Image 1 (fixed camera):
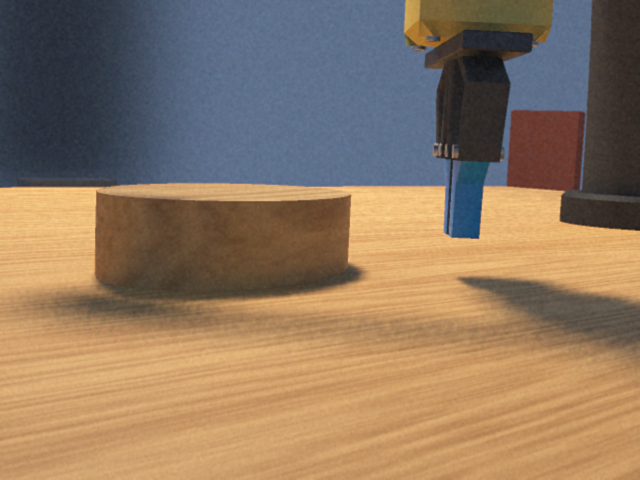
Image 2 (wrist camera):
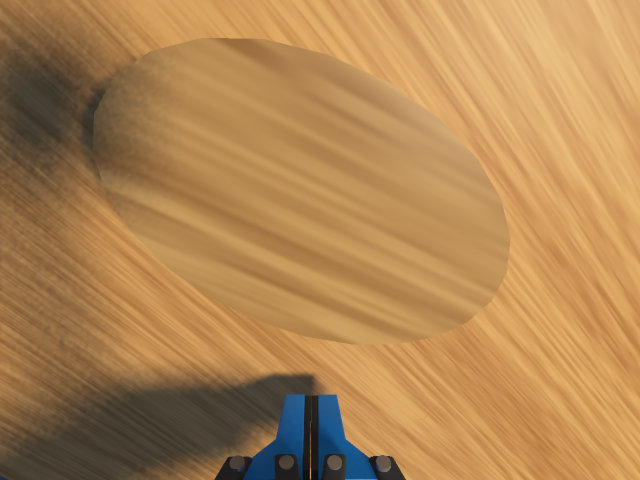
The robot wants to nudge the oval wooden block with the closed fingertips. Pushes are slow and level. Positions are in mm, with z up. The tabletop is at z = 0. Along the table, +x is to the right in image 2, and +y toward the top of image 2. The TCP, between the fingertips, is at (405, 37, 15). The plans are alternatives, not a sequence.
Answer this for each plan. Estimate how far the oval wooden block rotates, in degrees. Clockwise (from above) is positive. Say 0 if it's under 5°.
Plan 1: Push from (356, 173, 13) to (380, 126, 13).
-9
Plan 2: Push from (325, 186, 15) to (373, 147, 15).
0
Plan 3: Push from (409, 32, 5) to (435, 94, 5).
-17
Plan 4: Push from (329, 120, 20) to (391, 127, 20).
14
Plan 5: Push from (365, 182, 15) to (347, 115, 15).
-36
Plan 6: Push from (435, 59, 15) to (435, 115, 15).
-18
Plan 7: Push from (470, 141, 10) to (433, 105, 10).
27
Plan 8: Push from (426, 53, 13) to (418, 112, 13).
-7
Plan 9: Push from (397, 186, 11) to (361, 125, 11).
-37
